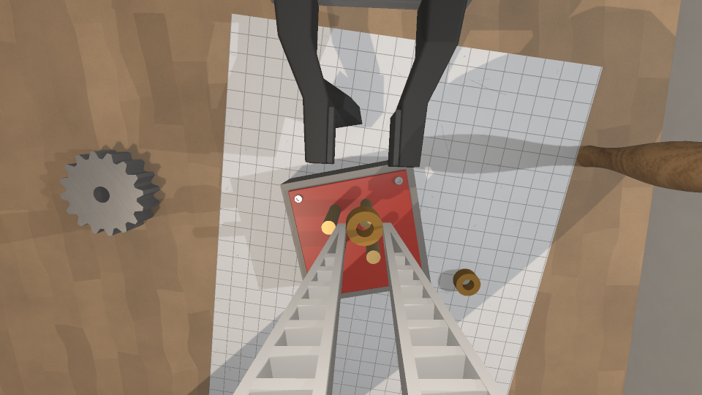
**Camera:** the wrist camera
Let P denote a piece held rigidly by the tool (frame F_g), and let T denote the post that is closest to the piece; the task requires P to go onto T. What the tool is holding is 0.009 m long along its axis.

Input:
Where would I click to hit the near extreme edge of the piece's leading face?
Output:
(363, 205)
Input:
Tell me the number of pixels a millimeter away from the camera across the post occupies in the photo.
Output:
2.0
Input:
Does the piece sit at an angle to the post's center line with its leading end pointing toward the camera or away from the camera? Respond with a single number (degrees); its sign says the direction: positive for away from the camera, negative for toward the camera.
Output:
-5
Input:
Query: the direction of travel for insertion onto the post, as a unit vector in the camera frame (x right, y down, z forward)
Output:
[0.04, -0.20, 0.98]
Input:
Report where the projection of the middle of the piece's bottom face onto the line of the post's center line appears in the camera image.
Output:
(366, 222)
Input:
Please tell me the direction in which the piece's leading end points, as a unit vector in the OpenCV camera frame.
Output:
[-0.06, -0.28, 0.96]
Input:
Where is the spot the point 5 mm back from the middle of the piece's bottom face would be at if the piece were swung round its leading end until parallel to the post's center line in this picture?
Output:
(363, 225)
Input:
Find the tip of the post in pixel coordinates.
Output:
(366, 221)
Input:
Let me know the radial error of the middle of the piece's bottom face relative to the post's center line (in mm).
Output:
1.7 mm
